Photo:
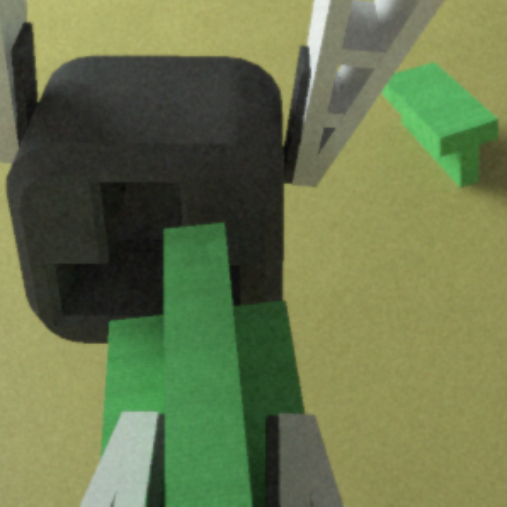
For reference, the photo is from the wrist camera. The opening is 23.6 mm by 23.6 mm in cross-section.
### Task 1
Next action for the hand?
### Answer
Tilt the grasped insert's back end 8° to the left, pivoting on its leading end. Move the grasped insert 6.8 mm to the left and 3.2 mm further from the camera. Then slide it straight in.
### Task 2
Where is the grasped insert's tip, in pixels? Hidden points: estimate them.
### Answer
x=197, y=291
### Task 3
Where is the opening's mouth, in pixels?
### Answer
x=144, y=259
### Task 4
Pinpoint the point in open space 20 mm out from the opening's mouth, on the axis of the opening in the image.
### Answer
x=112, y=436
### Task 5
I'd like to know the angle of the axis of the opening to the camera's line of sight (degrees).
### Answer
52°
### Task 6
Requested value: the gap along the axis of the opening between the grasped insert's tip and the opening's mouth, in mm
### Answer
5.9 mm
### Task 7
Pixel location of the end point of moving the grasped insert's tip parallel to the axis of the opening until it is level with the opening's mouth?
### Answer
x=202, y=247
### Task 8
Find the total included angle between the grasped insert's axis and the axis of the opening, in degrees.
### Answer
8°
